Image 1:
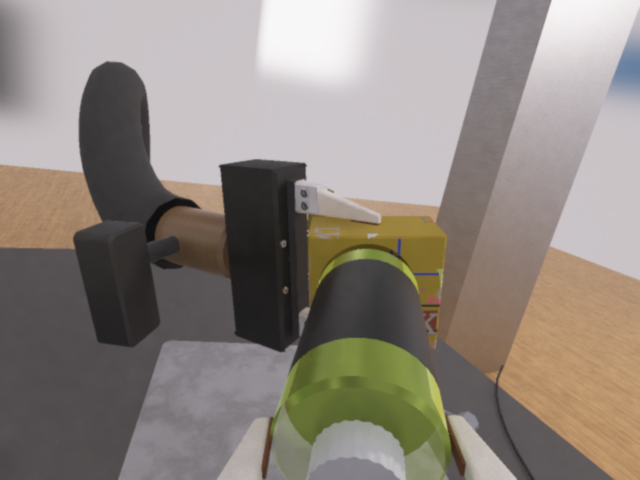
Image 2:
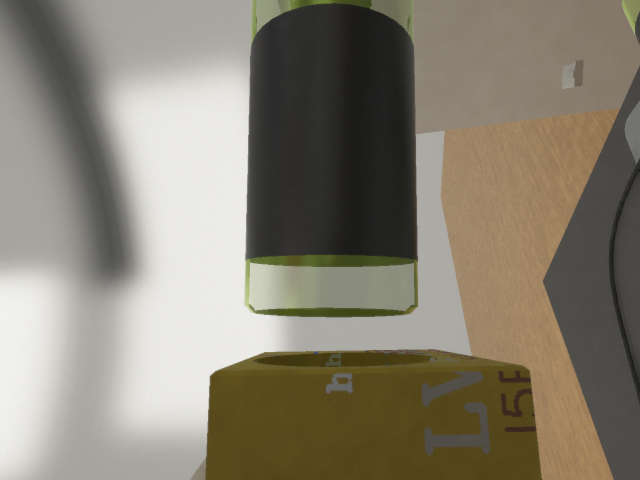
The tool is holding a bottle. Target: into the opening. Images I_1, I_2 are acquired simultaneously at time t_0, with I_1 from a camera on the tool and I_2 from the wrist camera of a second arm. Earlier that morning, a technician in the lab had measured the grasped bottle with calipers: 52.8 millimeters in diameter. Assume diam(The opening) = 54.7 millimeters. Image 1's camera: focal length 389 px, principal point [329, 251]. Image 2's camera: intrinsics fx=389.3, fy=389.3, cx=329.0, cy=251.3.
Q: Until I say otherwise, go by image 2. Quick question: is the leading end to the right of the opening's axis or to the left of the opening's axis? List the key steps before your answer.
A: Leading end at [331, 311], opening at [344, 358]
Gap along the axis ≈ 14.0 mm
Pushed straight in, it lands at [331, 358]
Its miss has a component of 12.7 px left
Scale that way ≈ 3.3 px/mm
Offset = 12.7 / 3.3 = 3.8 mm
Answer: left
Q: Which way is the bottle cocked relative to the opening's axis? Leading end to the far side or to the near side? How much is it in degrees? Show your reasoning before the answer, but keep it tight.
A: If it were straight, the bottle would be seen about 92° from end-on
It's seen about 87° from end-on
Its tail end leans 92 - 87 = 5° to the near side, so its leading end points to the far side
Answer: far side, 5°
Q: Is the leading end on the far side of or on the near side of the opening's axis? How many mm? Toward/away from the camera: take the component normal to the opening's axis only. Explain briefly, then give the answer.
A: Image 2: leading end at [331, 311], opening at [344, 358]
Image 1: leading end at [367, 294], opening at [366, 289]
Let g be the gap along the axis, d the offset away from image 2's camera, and s the offset to the right in image 2
s ≈ -3.8 mm
In image 2 it looks 14.0 mm out along the axis: 1.0 g + 0.07 d = 14.0
In image 1 it looks 0.0 mm across the axis (right is positive): 0.98 d - 0.21 s = 0.0
Solving: g = 14.1 mm, d = -0.8 mm
Answer: near side, 0.8 mm
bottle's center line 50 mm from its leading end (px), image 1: [364, 349]
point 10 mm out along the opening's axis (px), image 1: [367, 297]
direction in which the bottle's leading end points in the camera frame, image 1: [0.12, -0.36, 0.93]
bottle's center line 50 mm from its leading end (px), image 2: [331, 154]
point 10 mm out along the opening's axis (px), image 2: [343, 324]
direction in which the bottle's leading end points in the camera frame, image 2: [0.00, 1.00, -0.09]
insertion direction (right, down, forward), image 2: [0.02, 0.98, -0.19]
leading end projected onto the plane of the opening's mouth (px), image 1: [365, 283]
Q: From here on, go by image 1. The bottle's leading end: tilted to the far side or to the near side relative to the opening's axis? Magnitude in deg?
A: 0°
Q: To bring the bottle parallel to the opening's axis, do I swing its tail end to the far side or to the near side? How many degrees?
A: 0°
